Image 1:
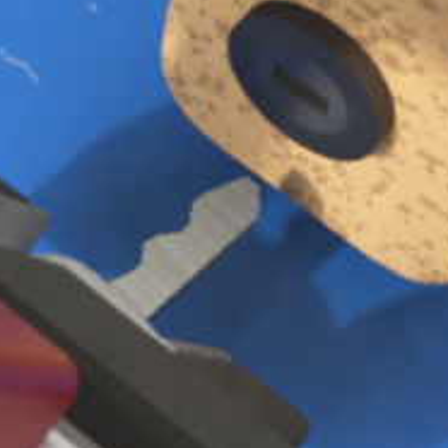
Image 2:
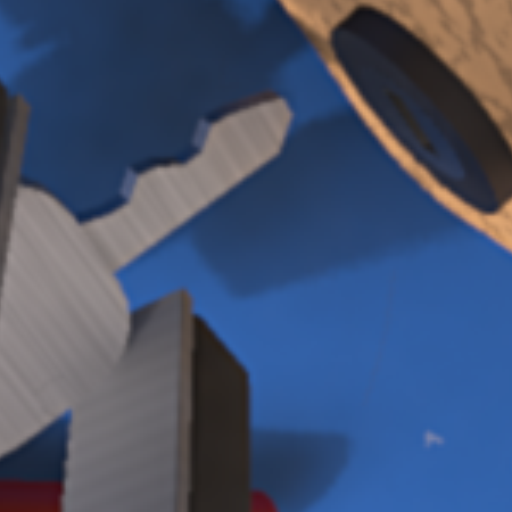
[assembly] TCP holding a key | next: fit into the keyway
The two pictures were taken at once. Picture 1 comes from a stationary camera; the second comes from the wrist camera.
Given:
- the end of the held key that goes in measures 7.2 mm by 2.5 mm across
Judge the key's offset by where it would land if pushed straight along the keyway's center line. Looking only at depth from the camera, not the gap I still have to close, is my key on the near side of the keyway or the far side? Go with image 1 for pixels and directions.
It's on the far side.

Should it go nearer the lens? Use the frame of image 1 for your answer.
Yes

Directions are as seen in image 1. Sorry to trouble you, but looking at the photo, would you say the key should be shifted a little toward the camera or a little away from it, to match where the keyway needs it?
toward

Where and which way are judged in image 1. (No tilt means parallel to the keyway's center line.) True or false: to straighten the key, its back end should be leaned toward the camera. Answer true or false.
true

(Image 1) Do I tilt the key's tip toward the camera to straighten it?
No.

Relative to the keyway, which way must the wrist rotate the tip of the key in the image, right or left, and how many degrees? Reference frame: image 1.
Left, 5 degrees
